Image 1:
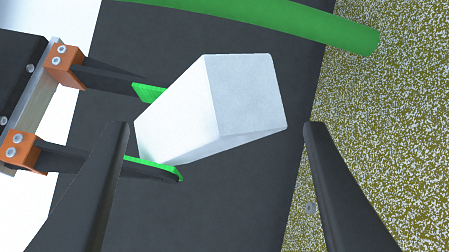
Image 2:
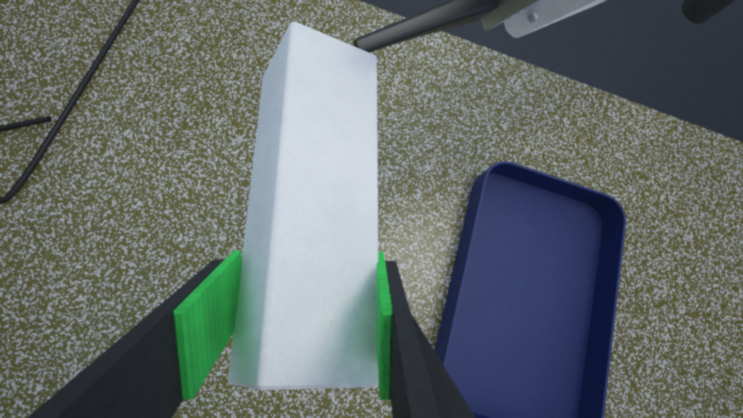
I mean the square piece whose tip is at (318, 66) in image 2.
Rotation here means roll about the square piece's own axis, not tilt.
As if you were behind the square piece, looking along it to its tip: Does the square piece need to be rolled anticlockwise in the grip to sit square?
yes

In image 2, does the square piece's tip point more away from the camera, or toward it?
away

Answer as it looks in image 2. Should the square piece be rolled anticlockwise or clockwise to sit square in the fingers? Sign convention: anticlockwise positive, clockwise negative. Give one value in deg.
29
